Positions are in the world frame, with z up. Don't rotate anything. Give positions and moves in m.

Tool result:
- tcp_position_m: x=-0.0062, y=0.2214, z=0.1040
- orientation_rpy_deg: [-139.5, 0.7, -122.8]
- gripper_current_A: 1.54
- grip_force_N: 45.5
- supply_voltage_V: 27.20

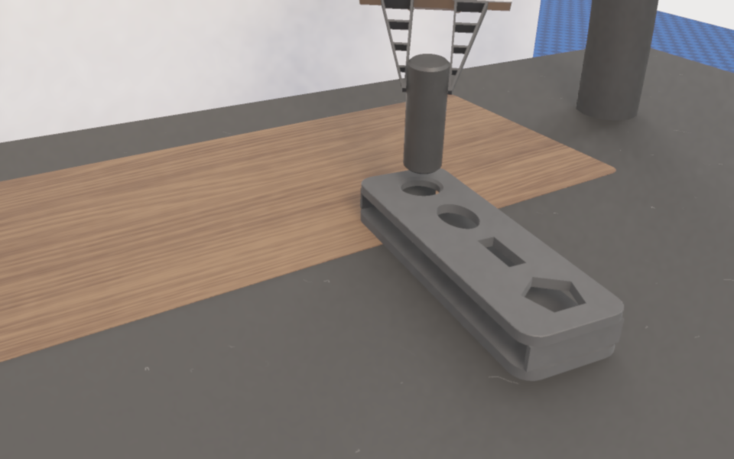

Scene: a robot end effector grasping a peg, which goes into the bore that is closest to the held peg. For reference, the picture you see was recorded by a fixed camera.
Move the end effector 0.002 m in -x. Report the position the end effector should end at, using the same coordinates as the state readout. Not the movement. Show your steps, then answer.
Now at x=-0.0062, y=0.2214, z=0.1040
Move by x=-0.0020, y=0.0000, z=0.0000
x: -0.0062 - 0.0020 = -0.0082
y: 0.2214 + 0.0000 = 0.2214
z: 0.1040 + 0.0000 = 0.1040
Answer: x=-0.0082, y=0.2214, z=0.1040
